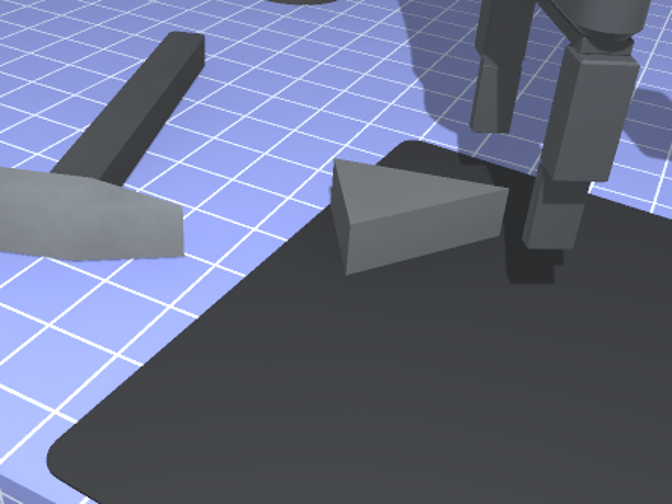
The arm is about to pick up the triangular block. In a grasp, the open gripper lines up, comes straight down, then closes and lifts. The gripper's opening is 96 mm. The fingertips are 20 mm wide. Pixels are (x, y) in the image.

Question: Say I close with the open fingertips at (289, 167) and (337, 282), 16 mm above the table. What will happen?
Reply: The fingers miss it, and close on air.
